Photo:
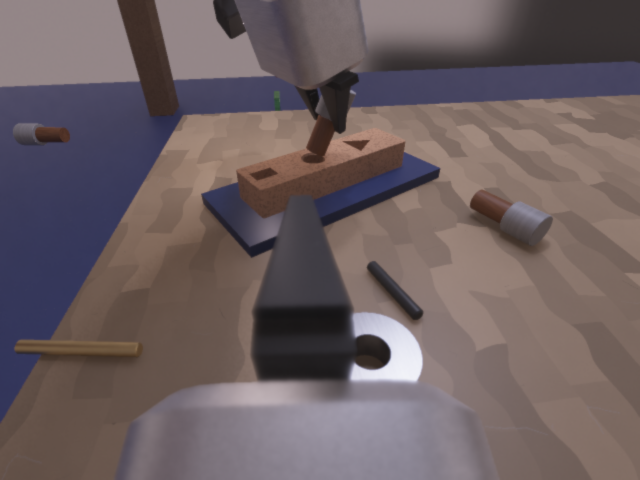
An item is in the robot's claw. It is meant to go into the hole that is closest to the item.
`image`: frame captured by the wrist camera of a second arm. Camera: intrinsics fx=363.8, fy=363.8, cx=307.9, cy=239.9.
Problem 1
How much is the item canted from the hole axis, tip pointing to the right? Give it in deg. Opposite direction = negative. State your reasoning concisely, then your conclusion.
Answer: Tip at (315, 151)
30 mm back along its center line: (329, 117)
If it were straight, that would be at (315, 116)
The difference has a component of 14.0 px to the right
At about 1.21 px/mm, that's 14.0 / 1.21 = 11.6 mm
Its rear end leans asin(11.6 / 30) = 23° that way, so its tip points to the left
Answer: -23
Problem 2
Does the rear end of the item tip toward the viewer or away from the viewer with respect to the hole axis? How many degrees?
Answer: 8° away
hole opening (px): (314, 157)
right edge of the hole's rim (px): (325, 157)
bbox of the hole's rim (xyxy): [302, 153, 325, 162]
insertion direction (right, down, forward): [0.02, 0.79, 0.61]
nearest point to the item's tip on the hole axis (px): (313, 151)
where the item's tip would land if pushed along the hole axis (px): (315, 157)
